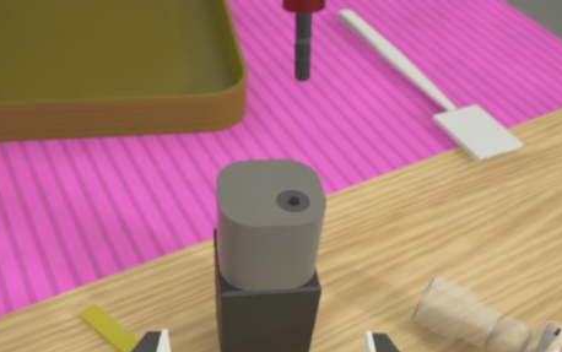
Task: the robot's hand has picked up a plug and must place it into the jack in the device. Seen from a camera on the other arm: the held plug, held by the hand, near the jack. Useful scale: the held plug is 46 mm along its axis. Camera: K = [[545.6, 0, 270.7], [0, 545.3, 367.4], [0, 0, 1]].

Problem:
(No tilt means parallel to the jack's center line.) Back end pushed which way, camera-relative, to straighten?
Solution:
Toward the camera.
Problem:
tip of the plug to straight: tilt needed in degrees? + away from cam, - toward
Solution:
+7°
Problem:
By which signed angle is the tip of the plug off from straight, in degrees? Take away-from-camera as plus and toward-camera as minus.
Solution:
-7°
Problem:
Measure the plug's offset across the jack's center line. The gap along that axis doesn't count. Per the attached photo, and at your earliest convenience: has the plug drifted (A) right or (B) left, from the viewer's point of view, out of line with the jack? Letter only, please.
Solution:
B
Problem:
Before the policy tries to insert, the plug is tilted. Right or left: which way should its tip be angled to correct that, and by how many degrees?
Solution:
Left, 5 degrees
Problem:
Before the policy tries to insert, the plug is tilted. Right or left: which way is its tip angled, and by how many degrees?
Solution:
Right, 5 degrees
